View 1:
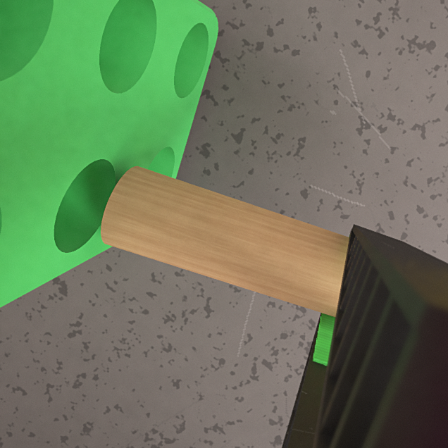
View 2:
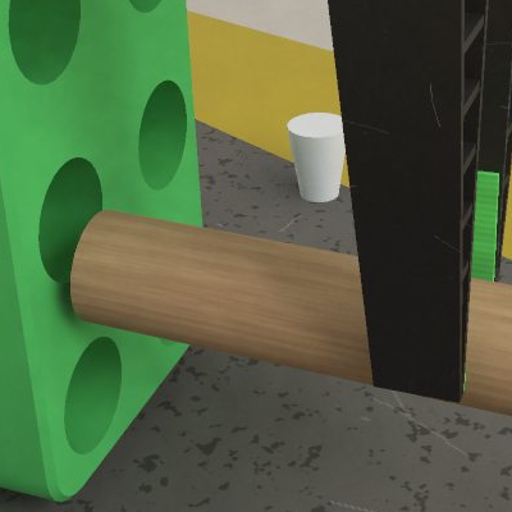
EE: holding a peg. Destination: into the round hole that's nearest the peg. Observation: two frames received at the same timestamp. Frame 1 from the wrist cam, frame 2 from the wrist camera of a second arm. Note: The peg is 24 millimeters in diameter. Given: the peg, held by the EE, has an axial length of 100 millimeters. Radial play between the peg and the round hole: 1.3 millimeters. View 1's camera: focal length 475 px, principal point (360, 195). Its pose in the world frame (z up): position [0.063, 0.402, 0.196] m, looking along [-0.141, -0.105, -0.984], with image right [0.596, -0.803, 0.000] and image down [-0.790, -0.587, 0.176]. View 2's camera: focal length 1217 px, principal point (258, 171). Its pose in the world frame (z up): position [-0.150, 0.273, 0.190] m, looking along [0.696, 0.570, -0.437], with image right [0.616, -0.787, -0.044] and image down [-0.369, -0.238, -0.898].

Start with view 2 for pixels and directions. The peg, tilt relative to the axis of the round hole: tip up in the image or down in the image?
up
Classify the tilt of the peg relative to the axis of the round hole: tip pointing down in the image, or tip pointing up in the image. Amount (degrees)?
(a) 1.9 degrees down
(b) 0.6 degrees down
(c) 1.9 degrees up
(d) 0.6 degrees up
c
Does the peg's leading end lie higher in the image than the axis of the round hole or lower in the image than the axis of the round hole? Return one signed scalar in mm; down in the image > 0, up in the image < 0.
8.4
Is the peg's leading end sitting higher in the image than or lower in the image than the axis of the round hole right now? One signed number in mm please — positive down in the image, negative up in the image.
8.4
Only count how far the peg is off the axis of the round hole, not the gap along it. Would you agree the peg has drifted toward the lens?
No
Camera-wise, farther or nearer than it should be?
Farther
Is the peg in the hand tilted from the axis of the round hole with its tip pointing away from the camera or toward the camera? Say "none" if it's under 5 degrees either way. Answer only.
none
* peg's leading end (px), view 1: (123, 205)
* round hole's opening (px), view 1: (87, 205)
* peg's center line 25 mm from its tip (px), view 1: (207, 232)
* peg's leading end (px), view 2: (98, 265)
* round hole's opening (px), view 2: (72, 220)
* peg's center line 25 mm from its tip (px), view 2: (207, 287)
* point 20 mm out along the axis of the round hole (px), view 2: (158, 233)
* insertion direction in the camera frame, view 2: [-0.93, -0.12, 0.35]
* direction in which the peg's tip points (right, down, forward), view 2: [-0.93, -0.16, 0.33]
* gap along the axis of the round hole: 5.1 mm
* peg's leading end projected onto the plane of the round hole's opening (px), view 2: (77, 261)
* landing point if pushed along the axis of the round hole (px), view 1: (106, 199)
